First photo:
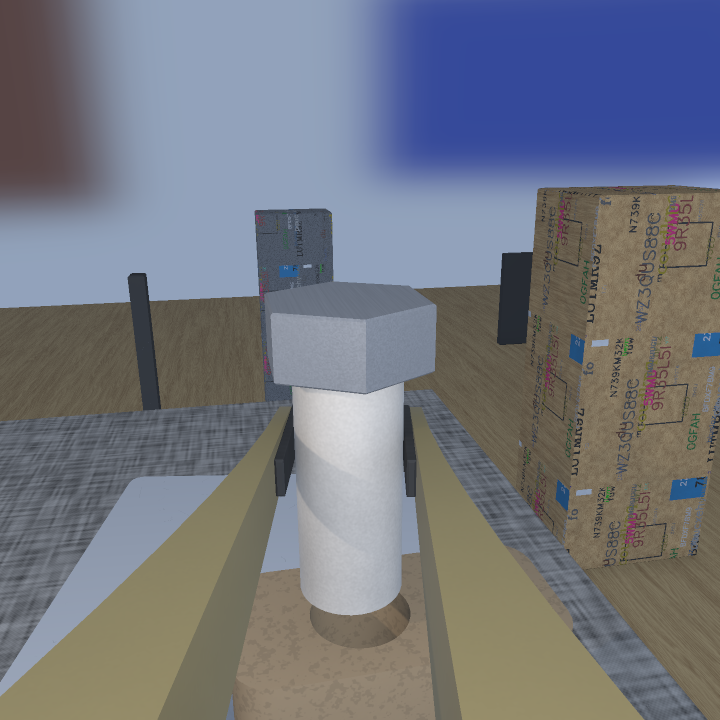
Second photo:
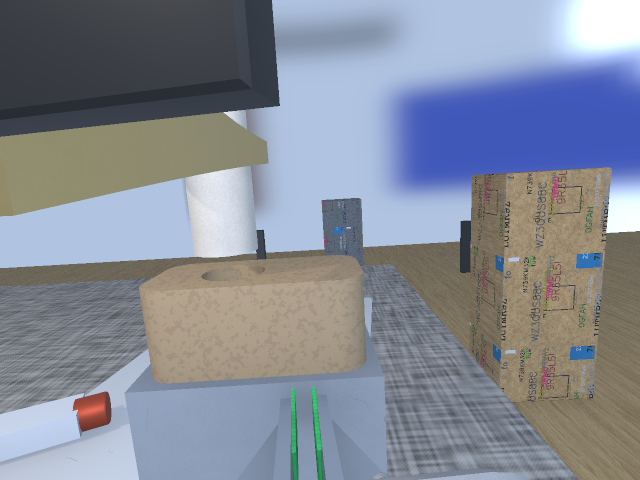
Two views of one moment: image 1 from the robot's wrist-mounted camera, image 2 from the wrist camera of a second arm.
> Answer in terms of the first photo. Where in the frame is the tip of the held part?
x=350, y=581

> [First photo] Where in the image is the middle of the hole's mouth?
x=360, y=611

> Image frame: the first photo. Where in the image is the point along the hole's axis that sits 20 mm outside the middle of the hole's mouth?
x=359, y=548

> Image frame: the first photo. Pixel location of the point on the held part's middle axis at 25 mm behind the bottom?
x=349, y=498

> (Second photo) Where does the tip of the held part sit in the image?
x=226, y=250

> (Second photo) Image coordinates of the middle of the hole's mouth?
x=233, y=272

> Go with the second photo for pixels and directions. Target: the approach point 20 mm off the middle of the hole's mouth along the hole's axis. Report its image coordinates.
x=229, y=227

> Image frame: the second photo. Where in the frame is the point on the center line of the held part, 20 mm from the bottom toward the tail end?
x=221, y=204

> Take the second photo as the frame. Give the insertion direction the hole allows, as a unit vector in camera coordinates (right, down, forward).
[0.06, 0.98, 0.17]

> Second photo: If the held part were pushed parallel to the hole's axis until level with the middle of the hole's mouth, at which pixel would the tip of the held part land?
x=229, y=272

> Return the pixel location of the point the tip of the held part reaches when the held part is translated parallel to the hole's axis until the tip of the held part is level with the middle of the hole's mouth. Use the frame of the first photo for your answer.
x=351, y=611

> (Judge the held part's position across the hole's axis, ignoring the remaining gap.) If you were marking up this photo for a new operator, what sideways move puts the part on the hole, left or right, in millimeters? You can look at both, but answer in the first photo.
Right, 2 mm

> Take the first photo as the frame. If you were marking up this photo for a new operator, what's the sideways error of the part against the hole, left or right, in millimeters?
Left, 2 mm

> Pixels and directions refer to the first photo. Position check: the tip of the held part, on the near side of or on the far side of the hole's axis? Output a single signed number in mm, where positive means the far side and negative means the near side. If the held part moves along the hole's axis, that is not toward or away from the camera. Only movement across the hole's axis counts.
0
